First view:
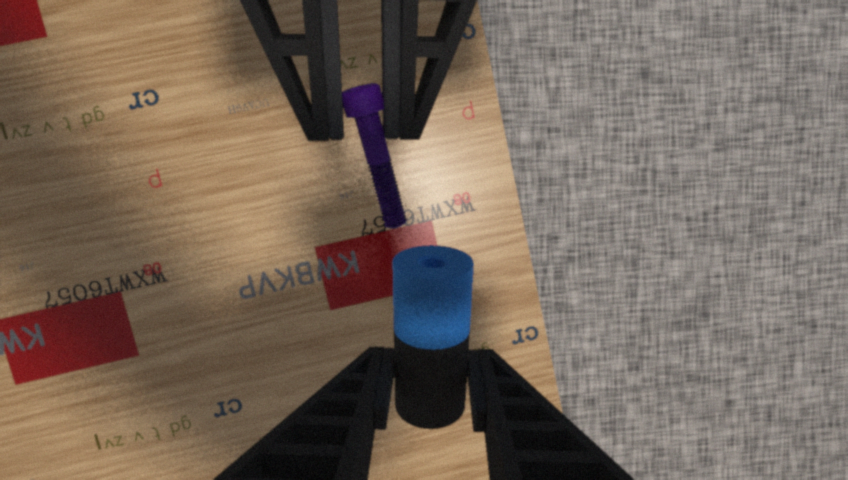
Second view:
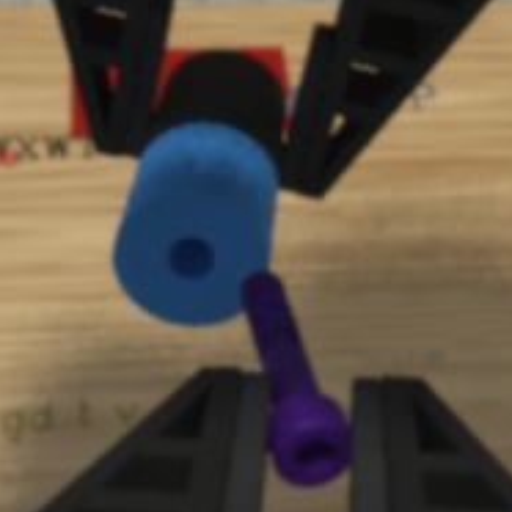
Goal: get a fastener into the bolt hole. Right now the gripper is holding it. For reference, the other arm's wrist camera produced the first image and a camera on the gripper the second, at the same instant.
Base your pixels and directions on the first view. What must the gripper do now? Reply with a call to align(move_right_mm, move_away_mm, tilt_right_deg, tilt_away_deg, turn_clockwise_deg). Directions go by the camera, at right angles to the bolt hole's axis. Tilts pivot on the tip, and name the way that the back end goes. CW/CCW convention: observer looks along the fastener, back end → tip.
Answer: align(6.7, 4.8, 13, 4, 0)
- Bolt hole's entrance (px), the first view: (433, 261)
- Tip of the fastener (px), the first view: (396, 223)
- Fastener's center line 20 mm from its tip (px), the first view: (364, 106)
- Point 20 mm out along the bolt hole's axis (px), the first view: (435, 155)
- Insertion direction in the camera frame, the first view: [-0.01, 0.92, 0.38]
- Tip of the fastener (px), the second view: (261, 288)
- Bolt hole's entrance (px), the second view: (190, 261)
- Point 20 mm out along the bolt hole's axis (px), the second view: (162, 396)
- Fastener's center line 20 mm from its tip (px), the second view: (307, 432)
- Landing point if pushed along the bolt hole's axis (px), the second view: (267, 232)
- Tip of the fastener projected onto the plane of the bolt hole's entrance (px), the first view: (396, 272)
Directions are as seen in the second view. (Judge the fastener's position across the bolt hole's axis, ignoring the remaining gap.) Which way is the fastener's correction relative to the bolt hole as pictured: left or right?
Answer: Left
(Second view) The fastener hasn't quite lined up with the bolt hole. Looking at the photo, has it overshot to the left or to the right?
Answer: It has overshot to the right.
